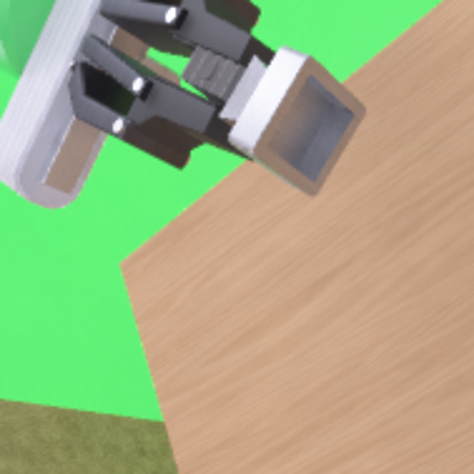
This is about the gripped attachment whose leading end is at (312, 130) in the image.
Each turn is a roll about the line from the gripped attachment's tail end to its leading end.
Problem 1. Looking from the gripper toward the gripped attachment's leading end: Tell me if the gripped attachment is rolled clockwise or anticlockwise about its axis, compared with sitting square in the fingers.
anticlockwise
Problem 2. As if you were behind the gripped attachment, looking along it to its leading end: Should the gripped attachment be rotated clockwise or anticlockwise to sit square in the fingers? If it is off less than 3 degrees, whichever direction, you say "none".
clockwise
